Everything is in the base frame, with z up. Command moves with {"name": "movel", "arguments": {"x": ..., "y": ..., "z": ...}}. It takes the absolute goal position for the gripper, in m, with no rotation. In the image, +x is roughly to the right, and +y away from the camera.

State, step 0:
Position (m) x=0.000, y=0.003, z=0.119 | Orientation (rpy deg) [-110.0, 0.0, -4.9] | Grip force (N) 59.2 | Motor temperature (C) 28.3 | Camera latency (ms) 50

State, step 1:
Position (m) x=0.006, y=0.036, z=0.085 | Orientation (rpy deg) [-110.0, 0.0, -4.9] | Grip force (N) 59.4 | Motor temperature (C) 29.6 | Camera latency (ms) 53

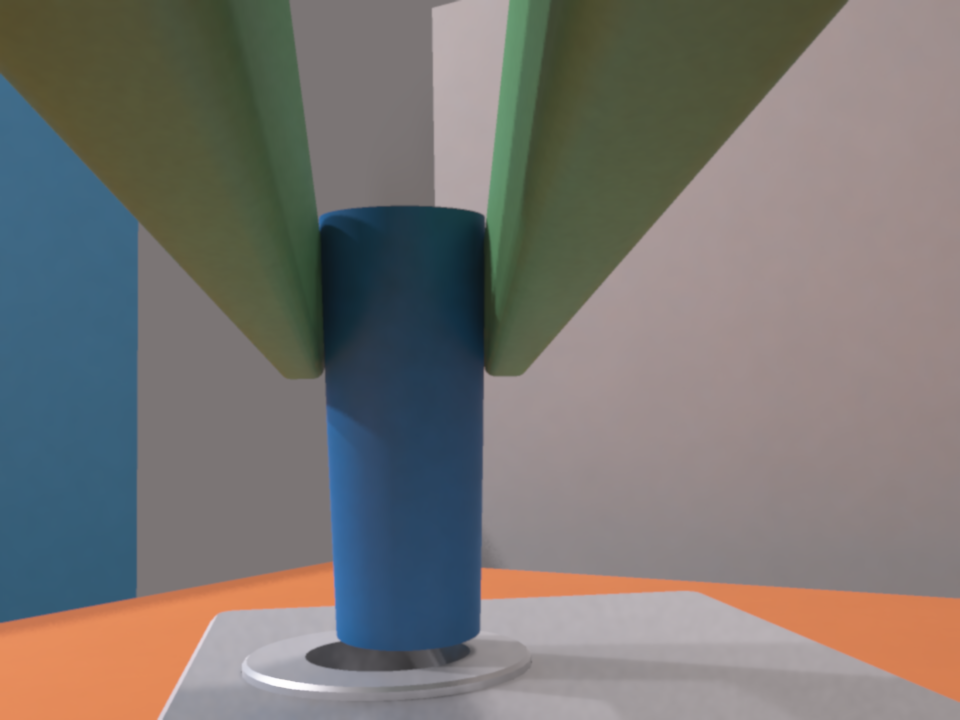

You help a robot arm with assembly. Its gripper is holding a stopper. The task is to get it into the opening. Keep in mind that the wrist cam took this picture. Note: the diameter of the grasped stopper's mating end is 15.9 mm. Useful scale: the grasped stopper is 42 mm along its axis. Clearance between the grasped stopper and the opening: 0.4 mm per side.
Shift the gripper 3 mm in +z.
{"name": "movel", "arguments": {"x": 0.006, "y": 0.036, "z": 0.088}}

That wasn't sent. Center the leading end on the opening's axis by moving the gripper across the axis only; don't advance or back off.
{"name": "movel", "arguments": {"x": 0.004, "y": 0.036, "z": 0.085}}
